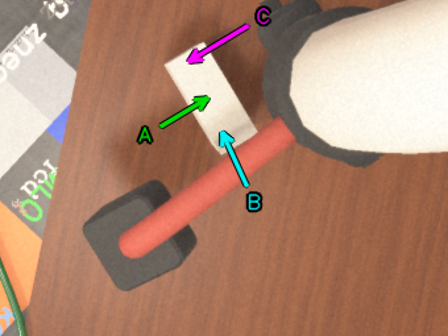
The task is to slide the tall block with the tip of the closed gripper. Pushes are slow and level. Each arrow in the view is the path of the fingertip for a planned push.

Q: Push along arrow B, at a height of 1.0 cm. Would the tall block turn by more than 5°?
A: No
